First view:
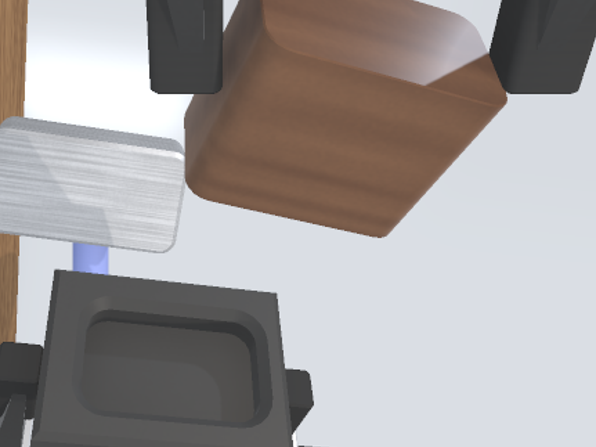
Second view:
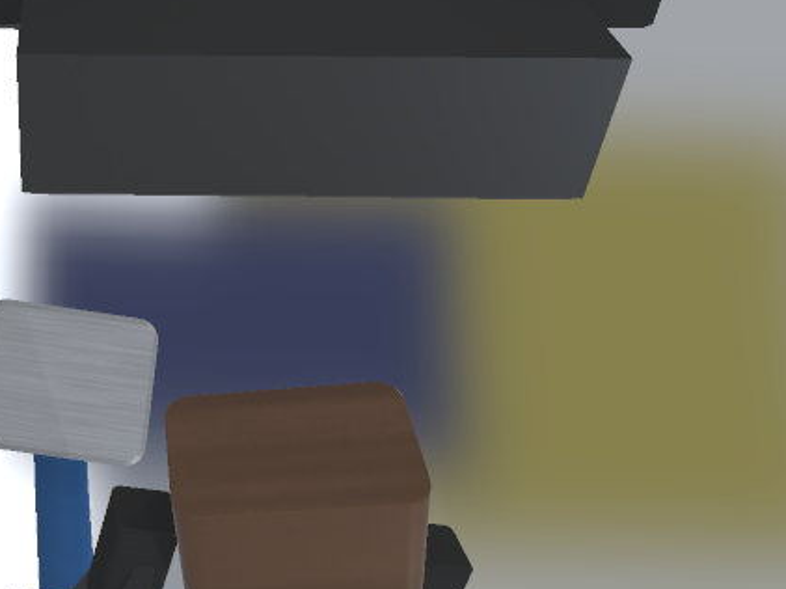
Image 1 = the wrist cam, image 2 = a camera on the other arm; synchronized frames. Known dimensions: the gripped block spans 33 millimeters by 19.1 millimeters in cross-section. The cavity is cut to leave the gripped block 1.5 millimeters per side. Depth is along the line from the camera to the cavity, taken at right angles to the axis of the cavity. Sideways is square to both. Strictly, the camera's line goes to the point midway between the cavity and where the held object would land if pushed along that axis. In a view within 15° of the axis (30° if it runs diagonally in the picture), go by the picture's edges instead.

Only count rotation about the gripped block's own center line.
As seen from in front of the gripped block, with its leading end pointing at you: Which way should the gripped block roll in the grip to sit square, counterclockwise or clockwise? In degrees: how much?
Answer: 2° counterclockwise
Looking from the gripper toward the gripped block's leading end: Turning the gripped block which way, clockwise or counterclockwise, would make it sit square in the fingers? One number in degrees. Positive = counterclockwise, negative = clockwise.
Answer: -2
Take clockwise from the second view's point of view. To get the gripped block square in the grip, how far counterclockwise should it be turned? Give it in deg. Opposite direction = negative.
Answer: +2
